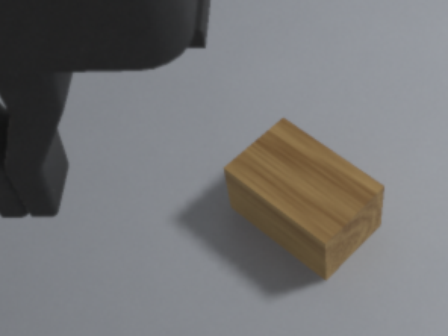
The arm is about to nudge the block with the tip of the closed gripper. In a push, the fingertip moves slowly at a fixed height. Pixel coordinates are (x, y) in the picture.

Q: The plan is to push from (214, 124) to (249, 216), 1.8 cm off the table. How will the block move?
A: It slides, and turns counterclockwise by about 40° (seen from above).
